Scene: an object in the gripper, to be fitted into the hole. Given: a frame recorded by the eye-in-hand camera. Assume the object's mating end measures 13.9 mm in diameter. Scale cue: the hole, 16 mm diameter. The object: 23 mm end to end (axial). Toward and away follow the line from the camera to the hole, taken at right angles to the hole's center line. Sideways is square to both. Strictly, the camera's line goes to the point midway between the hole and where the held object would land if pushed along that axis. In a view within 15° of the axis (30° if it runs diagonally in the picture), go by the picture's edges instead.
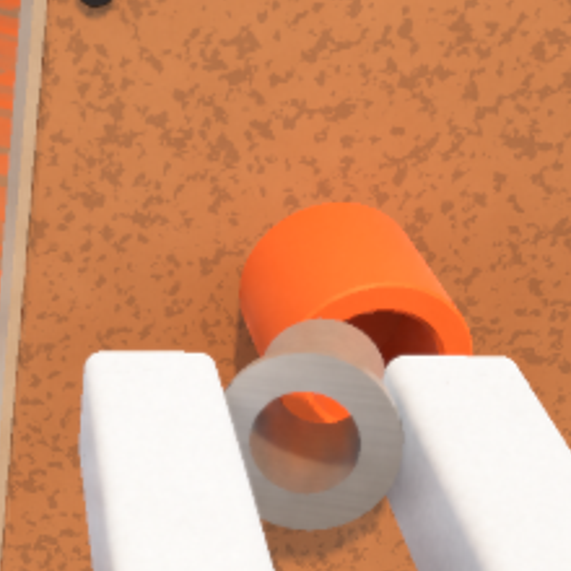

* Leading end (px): [321, 377]
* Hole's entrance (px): [374, 371]
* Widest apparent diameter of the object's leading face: 126 px
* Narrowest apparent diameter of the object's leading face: 116 px
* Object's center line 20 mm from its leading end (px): [306, 435]
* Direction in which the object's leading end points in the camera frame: [0.31, -0.32, 0.90]
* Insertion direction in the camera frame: [-0.02, -0.53, 0.85]
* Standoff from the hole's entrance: 13 mm
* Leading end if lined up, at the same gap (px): [404, 425]
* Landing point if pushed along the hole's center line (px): [296, 325]

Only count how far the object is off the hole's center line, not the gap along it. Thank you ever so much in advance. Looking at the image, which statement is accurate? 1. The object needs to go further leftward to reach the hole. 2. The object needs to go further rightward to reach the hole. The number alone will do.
2

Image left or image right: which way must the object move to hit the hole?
Image right

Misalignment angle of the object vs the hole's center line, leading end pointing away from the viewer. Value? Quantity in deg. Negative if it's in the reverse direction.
+20.1

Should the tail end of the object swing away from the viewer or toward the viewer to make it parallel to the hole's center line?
Away

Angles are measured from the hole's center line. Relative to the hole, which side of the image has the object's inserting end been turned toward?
Right

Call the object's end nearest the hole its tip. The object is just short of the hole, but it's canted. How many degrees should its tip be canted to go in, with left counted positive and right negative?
+10.4°

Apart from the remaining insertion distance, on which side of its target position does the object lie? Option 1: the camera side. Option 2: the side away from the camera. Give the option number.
1
